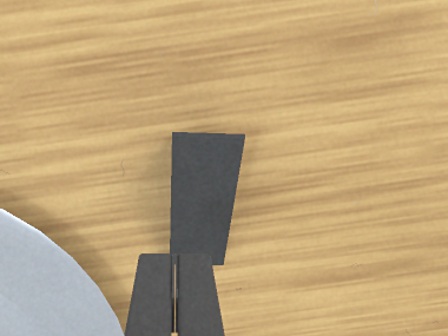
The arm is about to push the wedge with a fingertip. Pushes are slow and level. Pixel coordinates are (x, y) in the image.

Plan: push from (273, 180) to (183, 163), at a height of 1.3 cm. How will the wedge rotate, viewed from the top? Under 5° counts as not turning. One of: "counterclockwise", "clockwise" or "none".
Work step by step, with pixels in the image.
In the image, it goes mostly left.
The center of mass is at (201, 186).
The push's line passes above the center of mass.
Pushing left, above the center of mass, turns it counterclockwise.
Answer: counterclockwise
